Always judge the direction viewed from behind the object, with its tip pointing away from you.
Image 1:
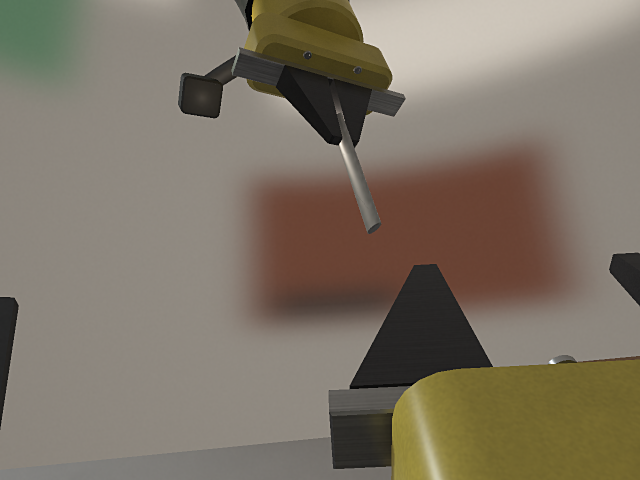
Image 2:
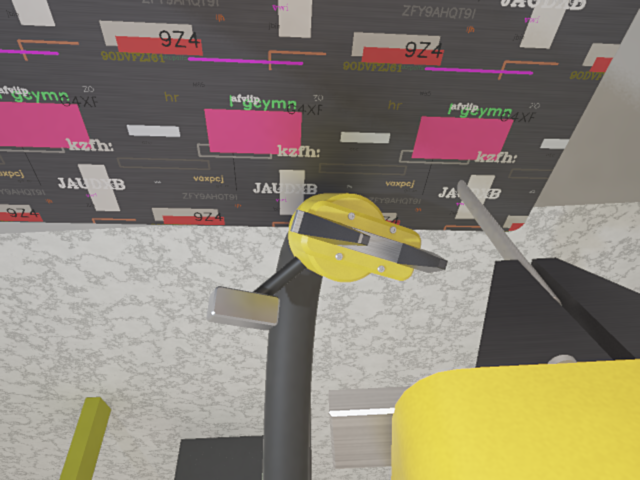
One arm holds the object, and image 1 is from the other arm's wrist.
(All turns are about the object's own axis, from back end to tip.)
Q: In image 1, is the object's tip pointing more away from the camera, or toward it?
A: toward

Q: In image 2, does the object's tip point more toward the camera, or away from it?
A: away

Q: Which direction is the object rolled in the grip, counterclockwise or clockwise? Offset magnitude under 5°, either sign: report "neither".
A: counterclockwise
